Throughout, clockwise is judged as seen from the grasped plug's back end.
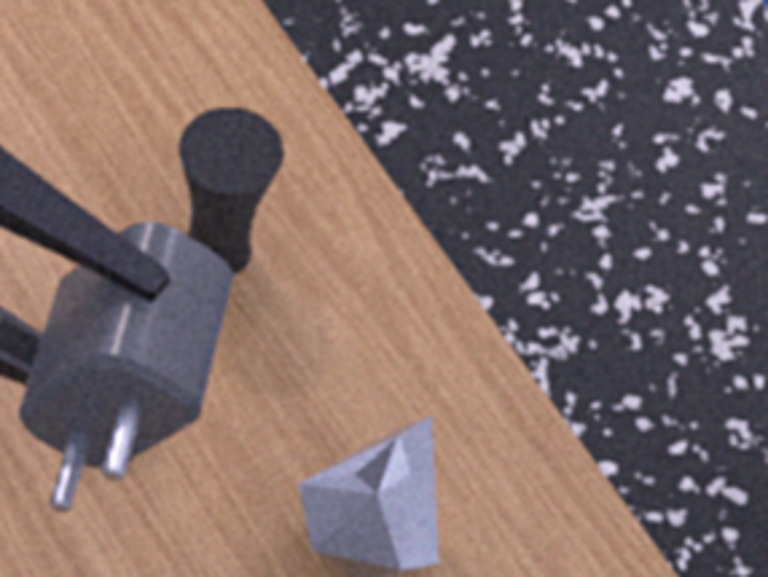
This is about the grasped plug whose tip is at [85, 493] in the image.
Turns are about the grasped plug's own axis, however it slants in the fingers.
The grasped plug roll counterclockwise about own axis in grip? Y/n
Yes
